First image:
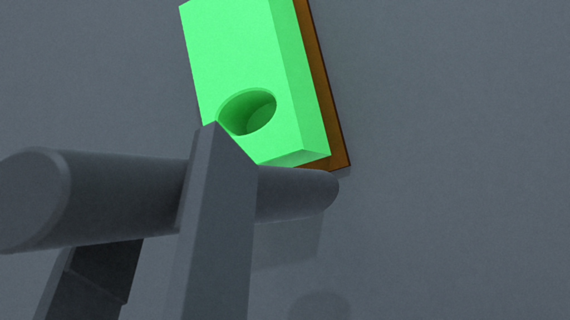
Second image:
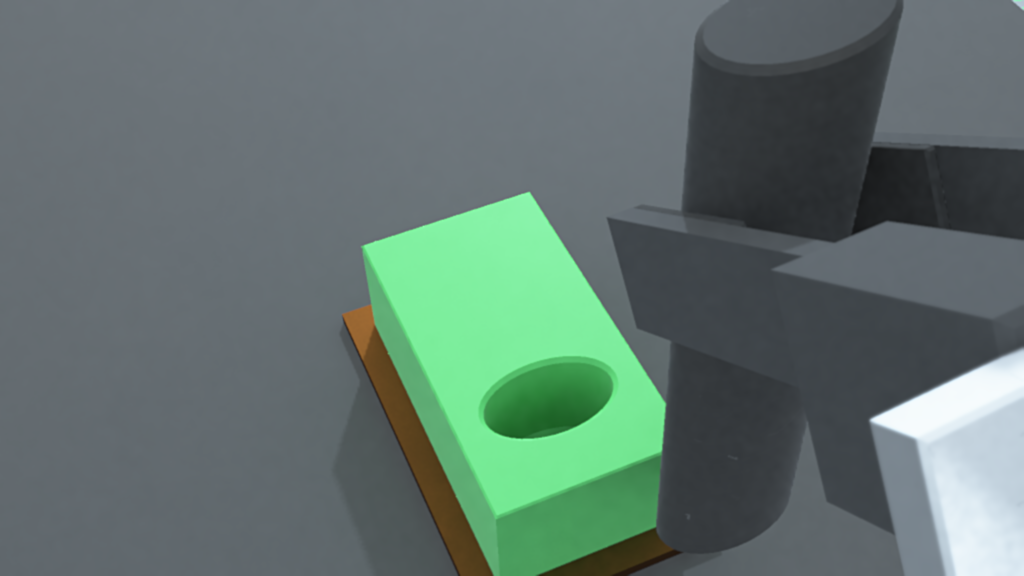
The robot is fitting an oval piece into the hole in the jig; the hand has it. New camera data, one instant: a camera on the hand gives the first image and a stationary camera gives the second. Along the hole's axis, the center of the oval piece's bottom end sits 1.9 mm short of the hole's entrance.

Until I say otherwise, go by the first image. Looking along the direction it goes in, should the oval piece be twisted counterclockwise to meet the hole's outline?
No.
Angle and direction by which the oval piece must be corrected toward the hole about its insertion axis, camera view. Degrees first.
4.2° clockwise
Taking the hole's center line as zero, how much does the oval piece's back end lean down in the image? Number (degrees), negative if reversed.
1.0
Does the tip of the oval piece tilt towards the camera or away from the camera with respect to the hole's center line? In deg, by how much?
Towards, 1.0°
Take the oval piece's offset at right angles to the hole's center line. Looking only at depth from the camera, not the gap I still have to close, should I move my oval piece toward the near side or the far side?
Toward the far side.
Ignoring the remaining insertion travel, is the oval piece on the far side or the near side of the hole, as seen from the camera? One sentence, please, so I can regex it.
It is on the near side.
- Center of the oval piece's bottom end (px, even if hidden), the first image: [306, 194]
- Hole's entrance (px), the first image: [245, 113]
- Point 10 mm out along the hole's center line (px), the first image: [231, 109]
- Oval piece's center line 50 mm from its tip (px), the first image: [231, 196]
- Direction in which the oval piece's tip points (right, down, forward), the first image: [0.47, 0.05, 0.88]
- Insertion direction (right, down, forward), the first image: [0.45, 0.07, 0.89]
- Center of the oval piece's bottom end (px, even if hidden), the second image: [723, 508]
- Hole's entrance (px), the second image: [548, 396]
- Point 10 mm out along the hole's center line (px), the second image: [548, 367]
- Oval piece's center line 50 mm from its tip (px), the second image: [748, 349]
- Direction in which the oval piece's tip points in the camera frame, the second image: [0.05, 0.65, 0.76]
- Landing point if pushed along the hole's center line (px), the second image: [722, 513]
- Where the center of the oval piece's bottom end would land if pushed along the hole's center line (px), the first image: [308, 194]
